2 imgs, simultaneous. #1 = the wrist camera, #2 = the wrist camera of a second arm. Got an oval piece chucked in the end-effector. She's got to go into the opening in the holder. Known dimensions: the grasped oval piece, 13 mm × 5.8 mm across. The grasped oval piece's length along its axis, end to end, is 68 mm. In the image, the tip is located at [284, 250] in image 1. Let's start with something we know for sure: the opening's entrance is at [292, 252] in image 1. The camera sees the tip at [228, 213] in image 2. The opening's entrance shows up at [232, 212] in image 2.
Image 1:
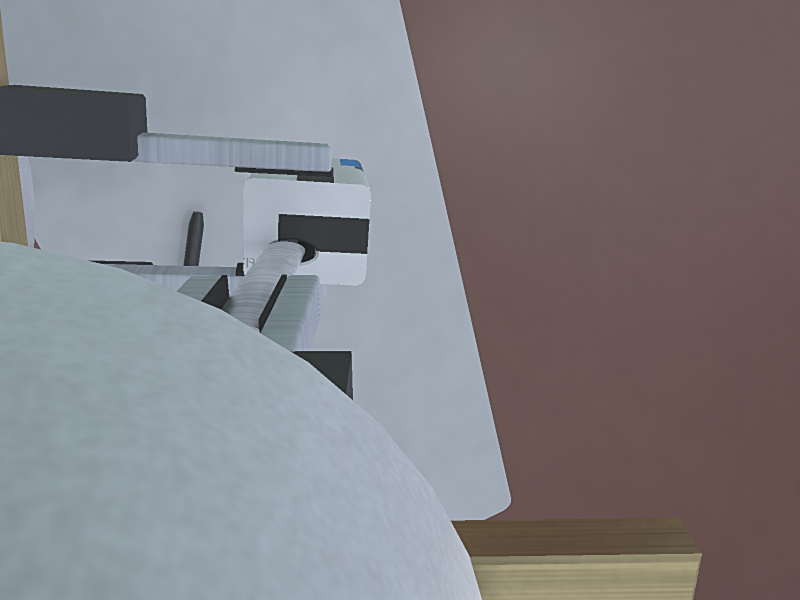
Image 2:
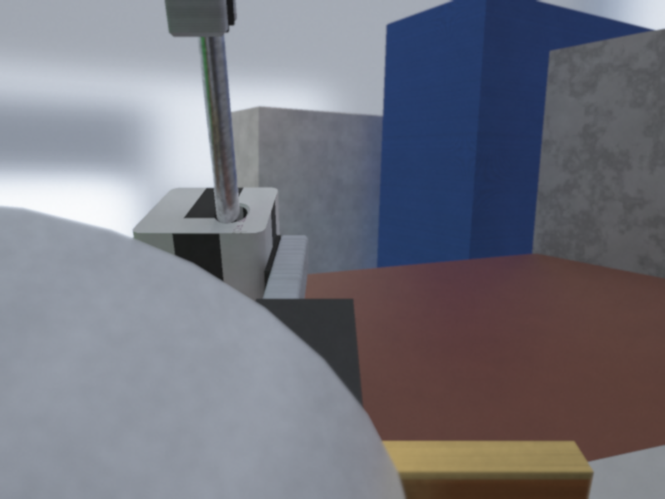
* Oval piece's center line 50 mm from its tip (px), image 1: [252, 306]
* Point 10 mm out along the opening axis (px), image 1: [290, 261]
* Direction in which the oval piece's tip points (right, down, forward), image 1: [-0.02, -0.34, 0.94]
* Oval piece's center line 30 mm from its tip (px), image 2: [216, 95]
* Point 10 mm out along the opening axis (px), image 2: [229, 175]
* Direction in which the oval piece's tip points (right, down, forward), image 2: [0.00, 0.88, 0.47]
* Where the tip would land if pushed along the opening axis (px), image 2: [228, 215]
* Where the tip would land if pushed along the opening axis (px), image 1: [284, 250]
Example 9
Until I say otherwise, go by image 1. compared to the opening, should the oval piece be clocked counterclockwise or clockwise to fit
clockwise
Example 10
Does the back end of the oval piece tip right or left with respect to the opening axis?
Left
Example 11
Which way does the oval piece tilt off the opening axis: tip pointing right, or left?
Right
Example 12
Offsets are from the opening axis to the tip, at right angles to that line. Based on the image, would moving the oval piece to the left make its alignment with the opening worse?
Yes
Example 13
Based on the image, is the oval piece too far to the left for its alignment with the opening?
Yes
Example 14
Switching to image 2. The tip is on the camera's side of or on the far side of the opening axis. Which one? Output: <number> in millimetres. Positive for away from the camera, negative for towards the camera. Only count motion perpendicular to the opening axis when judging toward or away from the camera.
-2.4
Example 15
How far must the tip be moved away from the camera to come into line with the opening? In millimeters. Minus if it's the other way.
2.4
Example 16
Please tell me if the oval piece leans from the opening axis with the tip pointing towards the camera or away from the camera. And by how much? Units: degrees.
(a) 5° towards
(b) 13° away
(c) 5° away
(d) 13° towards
c
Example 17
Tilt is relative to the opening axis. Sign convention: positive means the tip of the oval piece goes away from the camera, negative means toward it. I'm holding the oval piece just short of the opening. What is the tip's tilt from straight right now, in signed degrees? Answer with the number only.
5
